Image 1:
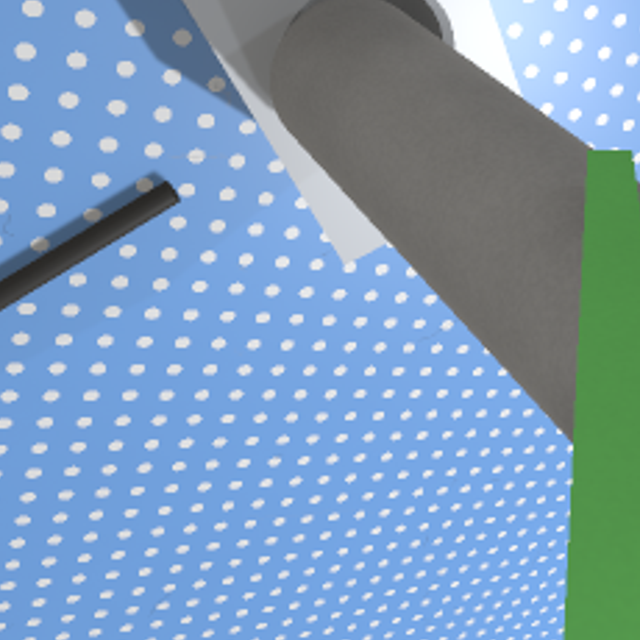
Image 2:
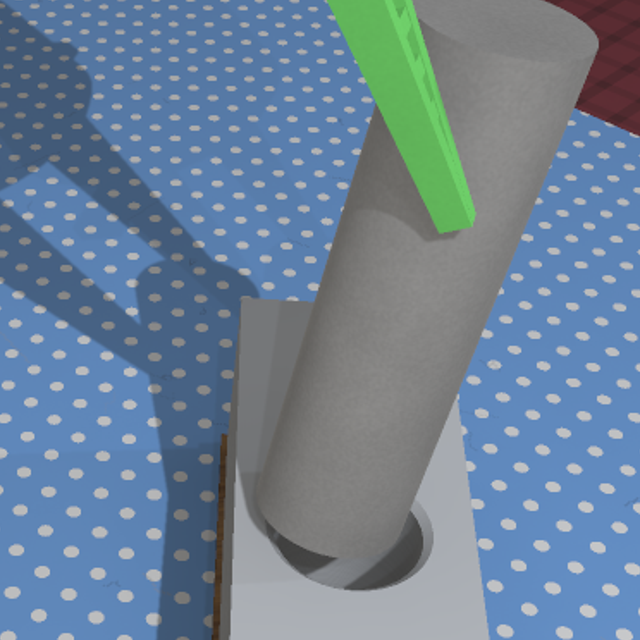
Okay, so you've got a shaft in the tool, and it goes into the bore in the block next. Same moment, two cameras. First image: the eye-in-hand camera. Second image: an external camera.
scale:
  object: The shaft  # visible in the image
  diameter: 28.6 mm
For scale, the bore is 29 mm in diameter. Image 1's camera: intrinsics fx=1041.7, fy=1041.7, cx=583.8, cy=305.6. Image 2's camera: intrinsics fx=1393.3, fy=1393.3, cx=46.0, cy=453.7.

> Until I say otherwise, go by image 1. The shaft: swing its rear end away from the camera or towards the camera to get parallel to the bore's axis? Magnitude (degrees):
Away, 5°
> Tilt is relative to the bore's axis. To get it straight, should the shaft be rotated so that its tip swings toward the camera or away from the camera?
Toward the camera
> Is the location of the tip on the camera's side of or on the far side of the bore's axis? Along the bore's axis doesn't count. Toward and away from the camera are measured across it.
Camera's side
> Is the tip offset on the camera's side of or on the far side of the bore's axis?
Camera's side
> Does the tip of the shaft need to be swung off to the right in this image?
Yes.
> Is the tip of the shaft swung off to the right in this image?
No.
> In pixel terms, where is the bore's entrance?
(369, 61)
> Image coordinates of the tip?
(351, 77)
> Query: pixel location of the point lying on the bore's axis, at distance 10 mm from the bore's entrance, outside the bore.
(387, 90)
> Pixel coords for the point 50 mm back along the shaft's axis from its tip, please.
(490, 201)
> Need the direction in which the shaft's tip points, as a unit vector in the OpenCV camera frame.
[-0.54, -0.50, 0.68]
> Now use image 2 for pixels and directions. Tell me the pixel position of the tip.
(329, 506)
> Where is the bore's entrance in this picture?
(348, 527)
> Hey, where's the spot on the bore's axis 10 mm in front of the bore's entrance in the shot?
(355, 491)
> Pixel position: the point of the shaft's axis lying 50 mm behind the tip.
(406, 290)
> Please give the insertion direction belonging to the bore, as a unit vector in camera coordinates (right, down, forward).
[0.02, 0.71, 0.70]
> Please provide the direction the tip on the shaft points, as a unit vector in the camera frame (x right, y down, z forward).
[-0.14, 0.76, 0.63]
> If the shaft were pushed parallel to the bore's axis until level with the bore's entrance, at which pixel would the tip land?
(326, 520)
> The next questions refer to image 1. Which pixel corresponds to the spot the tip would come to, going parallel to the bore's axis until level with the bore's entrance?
(344, 66)
